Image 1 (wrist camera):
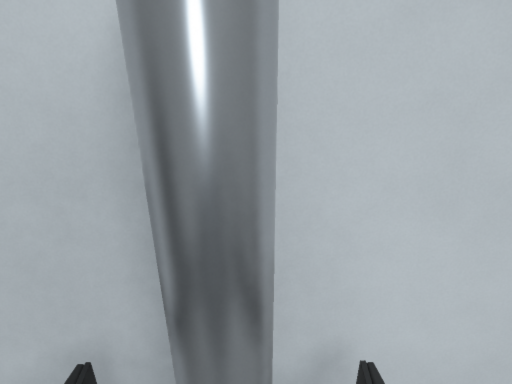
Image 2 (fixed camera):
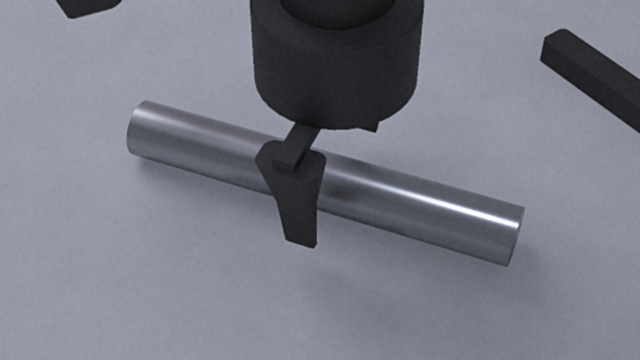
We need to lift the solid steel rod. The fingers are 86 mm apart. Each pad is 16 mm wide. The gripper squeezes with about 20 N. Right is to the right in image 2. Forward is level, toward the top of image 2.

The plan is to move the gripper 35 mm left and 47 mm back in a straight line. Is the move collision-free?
No
